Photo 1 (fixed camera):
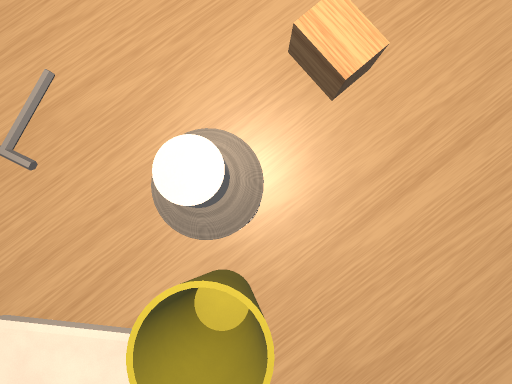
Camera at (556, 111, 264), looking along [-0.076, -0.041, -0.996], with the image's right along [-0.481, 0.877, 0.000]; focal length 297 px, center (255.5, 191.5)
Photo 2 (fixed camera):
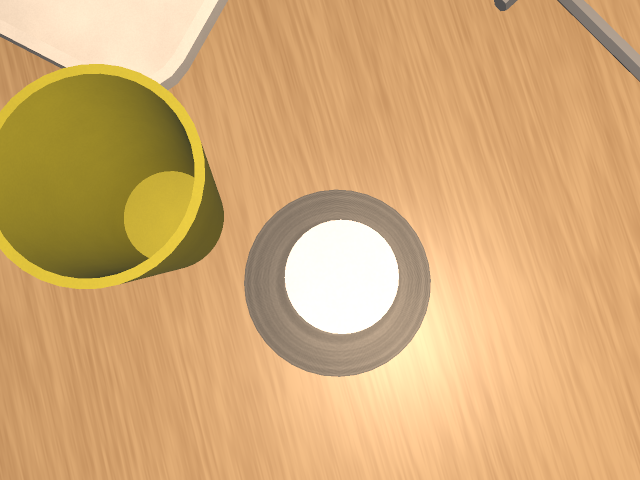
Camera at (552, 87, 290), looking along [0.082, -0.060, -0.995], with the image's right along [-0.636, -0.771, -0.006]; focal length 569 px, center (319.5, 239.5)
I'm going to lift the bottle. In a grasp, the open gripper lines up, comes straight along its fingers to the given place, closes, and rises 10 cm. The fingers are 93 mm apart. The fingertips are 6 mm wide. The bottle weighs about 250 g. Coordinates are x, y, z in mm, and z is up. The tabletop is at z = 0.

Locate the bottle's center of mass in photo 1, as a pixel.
(217, 190)
